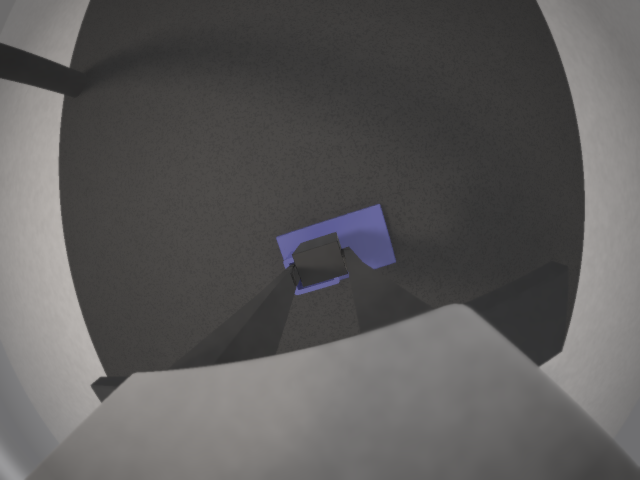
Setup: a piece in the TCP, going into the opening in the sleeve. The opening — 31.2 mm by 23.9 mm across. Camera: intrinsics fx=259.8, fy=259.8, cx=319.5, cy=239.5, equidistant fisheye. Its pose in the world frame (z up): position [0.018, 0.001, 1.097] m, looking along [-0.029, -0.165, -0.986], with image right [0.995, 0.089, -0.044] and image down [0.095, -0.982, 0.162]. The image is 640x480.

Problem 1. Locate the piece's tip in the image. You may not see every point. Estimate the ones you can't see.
(322, 250)
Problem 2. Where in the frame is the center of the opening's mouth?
(311, 271)
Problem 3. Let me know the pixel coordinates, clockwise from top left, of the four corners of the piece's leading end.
(301, 243), (335, 232), (343, 257), (309, 267)
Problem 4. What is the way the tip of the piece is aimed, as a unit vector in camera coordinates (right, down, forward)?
[0.05, -0.15, 0.99]
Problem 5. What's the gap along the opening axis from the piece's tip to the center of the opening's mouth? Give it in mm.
Unclear from this far: probably 1 to 23 mm. A closer look would help.
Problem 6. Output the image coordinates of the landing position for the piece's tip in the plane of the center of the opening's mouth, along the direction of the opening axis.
(322, 248)
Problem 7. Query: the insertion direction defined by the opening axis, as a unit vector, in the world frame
[0.00, 0.00, -1.00]
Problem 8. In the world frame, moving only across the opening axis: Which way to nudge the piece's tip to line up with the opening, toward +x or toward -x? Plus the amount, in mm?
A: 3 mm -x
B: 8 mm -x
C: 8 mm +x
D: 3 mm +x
B
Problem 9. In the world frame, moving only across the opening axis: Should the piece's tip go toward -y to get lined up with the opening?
yes
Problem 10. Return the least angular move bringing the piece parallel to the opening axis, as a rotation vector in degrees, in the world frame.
[1, 0, 0]
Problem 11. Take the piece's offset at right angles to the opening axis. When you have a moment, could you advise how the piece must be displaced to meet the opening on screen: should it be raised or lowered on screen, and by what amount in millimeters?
Lowered, 19 mm
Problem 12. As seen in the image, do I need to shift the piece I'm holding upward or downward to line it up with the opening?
downward
